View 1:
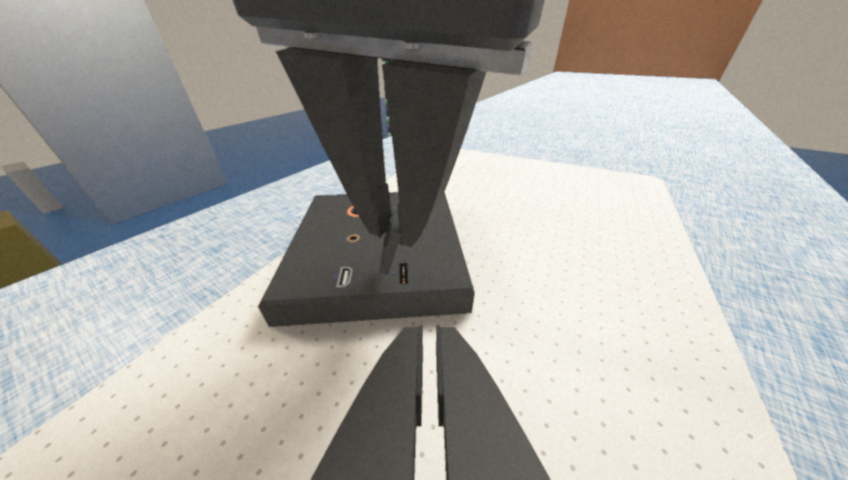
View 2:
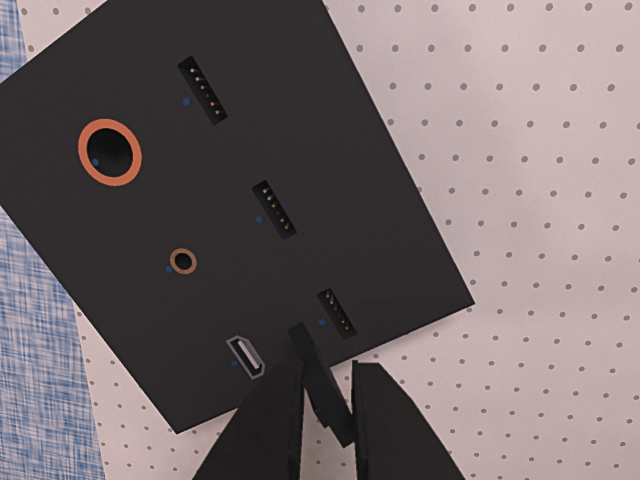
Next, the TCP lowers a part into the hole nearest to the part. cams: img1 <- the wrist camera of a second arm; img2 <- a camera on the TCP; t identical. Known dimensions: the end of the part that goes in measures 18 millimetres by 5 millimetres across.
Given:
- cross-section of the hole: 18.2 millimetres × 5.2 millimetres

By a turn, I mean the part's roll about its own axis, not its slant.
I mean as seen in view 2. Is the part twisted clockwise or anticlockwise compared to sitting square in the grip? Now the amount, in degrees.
27.6° anticlockwise
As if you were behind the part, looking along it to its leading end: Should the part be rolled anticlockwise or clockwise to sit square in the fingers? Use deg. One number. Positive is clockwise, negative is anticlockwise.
+27.6
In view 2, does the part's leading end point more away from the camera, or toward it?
away
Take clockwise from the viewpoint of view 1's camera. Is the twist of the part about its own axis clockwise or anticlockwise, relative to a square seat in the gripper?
anticlockwise
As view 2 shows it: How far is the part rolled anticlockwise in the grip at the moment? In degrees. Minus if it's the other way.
+27.6
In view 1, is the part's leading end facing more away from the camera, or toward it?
away
